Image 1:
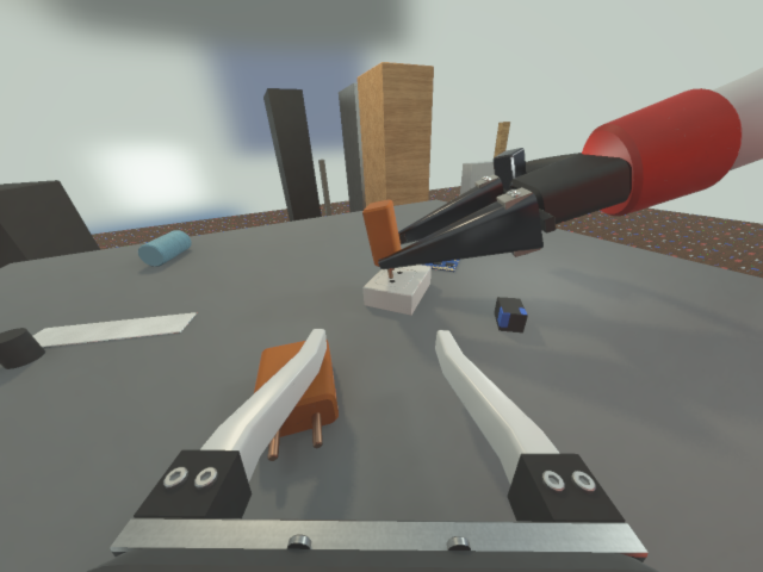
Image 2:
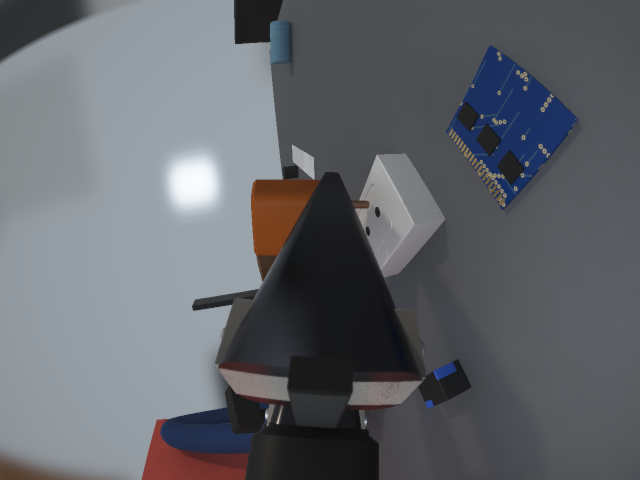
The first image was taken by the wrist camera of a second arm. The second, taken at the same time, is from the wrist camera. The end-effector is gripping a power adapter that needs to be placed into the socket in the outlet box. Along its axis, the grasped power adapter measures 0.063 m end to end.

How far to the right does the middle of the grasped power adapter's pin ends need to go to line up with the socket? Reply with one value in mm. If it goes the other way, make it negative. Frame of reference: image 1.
3.7

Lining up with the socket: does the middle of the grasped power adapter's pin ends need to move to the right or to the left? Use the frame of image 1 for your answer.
right

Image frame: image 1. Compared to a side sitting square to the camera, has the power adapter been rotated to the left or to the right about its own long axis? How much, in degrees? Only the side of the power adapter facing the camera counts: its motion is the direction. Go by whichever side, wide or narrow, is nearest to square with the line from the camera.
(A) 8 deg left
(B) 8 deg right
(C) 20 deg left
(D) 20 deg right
A

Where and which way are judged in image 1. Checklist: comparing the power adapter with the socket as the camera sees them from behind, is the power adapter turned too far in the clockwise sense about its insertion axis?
No

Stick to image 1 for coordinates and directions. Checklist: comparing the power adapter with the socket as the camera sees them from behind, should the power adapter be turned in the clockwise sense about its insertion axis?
Yes

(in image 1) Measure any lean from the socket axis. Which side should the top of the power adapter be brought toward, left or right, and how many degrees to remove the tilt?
Right, 9°

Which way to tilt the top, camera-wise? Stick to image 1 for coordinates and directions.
Toward the camera.

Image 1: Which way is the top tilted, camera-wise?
Away from the camera.
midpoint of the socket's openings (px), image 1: [396, 276]
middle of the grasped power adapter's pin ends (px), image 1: [392, 273]
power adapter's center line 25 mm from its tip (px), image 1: [386, 248]
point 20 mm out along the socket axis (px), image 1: [395, 256]
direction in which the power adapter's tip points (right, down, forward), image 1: [0.20, 0.89, 0.41]
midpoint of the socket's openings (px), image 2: [372, 222]
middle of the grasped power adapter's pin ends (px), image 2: [365, 218]
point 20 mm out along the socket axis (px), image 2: [339, 227]
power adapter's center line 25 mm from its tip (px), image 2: [322, 218]
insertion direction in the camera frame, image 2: [0.95, -0.16, 0.25]
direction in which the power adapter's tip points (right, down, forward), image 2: [0.99, -0.01, 0.16]
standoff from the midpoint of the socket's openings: 2.9 mm
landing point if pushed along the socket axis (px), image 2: [369, 217]
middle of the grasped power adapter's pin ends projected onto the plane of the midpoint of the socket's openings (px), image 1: [392, 276]
